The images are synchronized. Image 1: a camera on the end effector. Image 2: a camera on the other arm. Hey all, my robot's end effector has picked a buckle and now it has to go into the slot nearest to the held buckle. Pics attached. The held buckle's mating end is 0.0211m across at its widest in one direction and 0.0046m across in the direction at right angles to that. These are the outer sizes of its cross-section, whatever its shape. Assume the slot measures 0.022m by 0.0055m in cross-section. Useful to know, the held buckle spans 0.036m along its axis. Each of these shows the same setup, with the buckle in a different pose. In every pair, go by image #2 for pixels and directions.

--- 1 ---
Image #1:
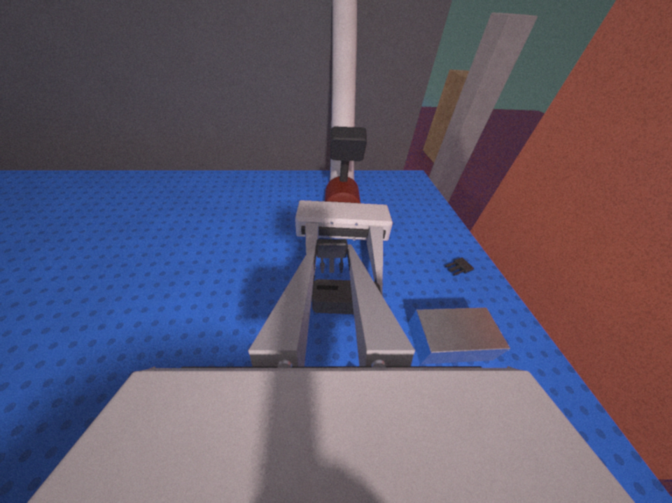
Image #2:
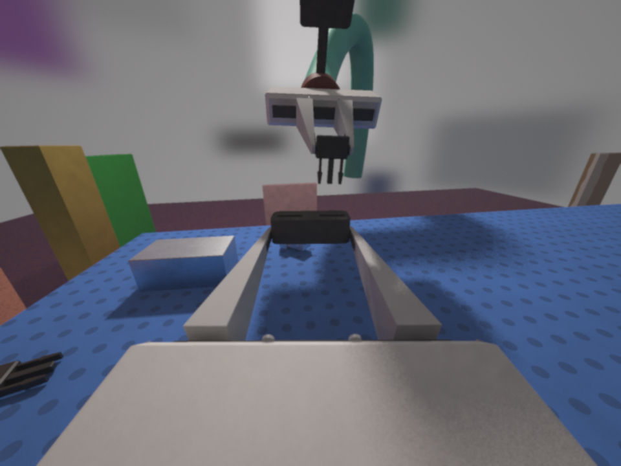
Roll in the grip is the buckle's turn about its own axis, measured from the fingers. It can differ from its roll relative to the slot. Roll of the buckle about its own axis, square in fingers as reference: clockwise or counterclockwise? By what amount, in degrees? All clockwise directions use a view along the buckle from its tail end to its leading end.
0.0°

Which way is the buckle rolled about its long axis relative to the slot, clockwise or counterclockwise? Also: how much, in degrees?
1.2° counterclockwise

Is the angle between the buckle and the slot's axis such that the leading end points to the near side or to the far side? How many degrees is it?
2.8° to the far side
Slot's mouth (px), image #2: [332, 215]
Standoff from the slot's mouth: 27.0 mm

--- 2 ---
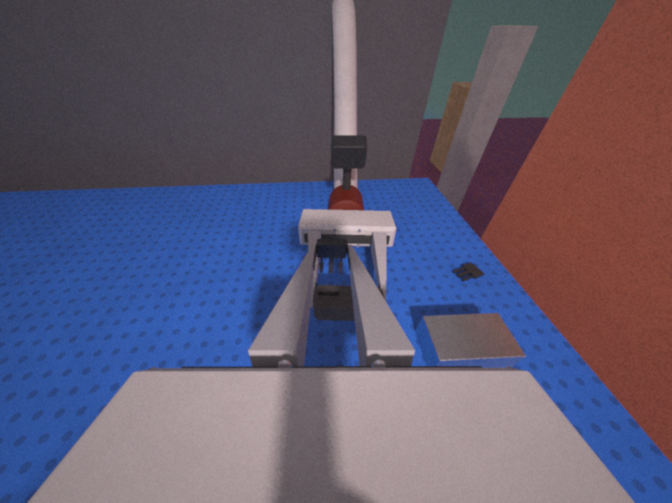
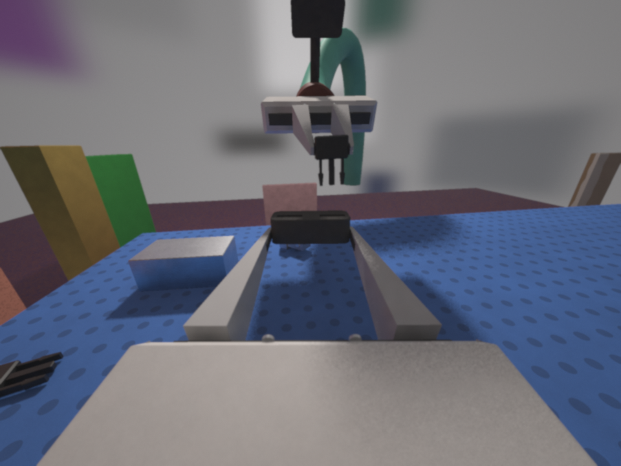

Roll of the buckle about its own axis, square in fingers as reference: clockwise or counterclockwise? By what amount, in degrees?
0.0°

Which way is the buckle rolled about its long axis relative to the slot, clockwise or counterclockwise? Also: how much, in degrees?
2.2° counterclockwise

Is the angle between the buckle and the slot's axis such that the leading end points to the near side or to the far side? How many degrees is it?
0.6° to the far side
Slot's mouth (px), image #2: [332, 215]
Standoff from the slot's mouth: 26.9 mm

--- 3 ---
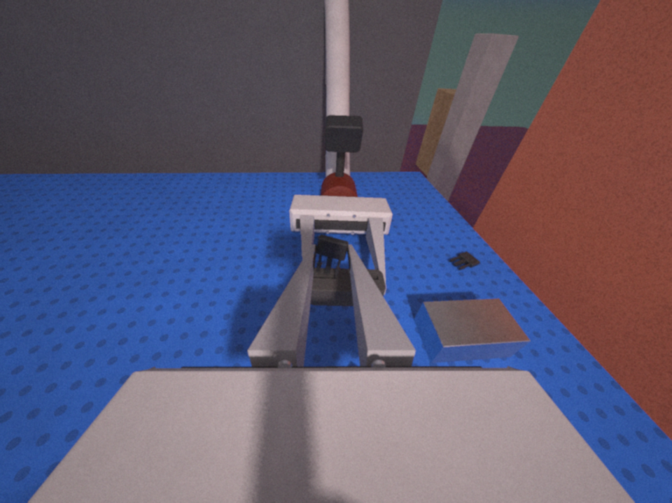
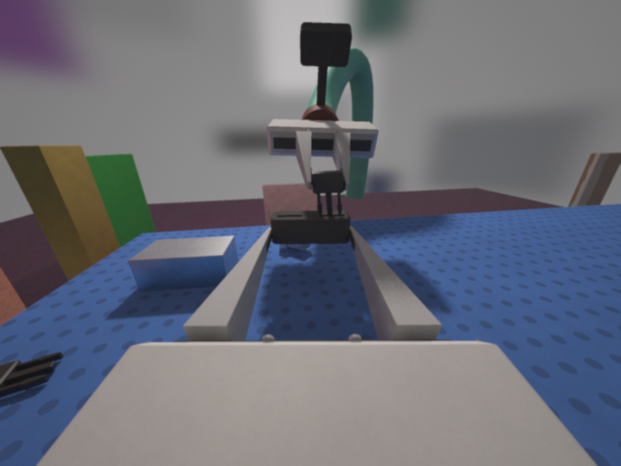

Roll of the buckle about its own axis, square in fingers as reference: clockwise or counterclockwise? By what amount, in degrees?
14.6° clockwise

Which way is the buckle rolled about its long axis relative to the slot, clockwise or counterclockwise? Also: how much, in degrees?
15.5° clockwise

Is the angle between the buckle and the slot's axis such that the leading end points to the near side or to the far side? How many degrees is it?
9.5° to the far side
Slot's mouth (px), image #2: [332, 215]
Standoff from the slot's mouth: 1.8 mm
